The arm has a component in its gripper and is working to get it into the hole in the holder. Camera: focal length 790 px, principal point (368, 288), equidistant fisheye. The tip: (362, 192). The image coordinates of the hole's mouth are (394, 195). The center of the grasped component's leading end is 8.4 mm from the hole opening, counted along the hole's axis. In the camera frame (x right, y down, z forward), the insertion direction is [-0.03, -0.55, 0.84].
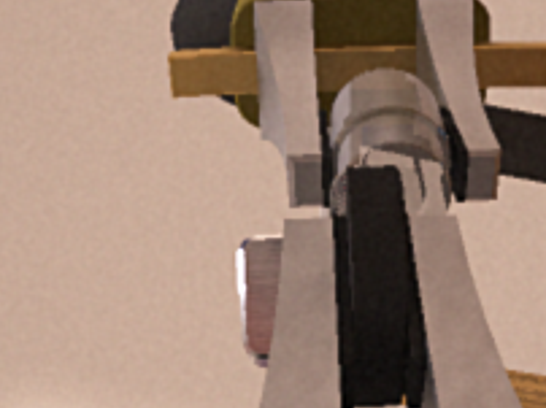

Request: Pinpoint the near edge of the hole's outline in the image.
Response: (392, 167)
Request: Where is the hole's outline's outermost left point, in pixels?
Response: (363, 198)
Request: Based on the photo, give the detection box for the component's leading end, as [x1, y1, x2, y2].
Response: [330, 163, 393, 220]
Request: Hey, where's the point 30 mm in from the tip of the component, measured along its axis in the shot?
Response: (375, 304)
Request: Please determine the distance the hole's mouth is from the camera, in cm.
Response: 13.0 cm
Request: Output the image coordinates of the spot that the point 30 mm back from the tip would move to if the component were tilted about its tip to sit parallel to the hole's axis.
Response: (366, 305)
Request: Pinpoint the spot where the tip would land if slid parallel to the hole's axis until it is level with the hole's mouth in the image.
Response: (361, 169)
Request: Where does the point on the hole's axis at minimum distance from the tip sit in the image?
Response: (397, 220)
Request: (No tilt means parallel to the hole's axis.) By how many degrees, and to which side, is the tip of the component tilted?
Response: 2.0° to the left
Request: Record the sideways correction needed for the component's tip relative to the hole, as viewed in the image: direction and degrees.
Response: Right, 2.0°
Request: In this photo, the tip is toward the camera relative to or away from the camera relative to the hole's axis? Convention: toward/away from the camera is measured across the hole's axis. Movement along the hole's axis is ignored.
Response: toward
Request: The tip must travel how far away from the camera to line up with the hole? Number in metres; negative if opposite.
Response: 0.0053
